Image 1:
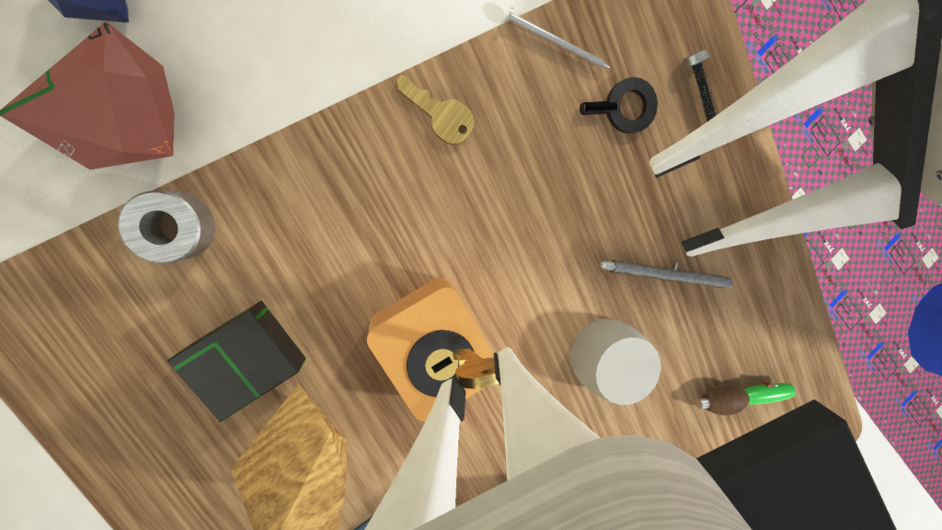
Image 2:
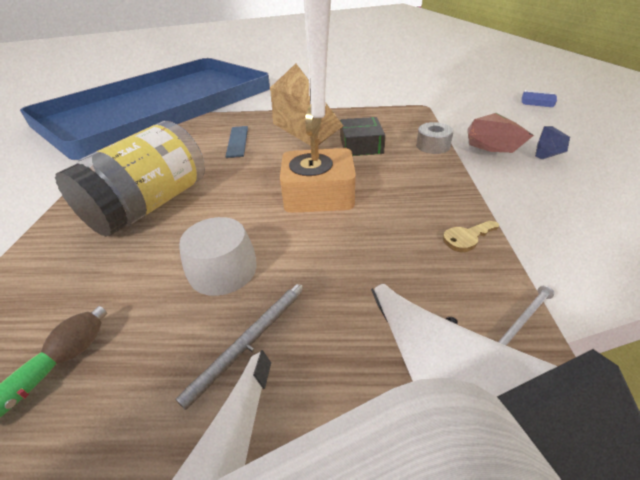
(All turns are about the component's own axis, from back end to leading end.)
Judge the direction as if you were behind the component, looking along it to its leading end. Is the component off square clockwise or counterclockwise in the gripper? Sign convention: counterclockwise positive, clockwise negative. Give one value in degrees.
-22.9
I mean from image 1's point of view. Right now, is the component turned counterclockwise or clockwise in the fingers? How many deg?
clockwise, 22.9°
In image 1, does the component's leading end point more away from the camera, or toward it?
away
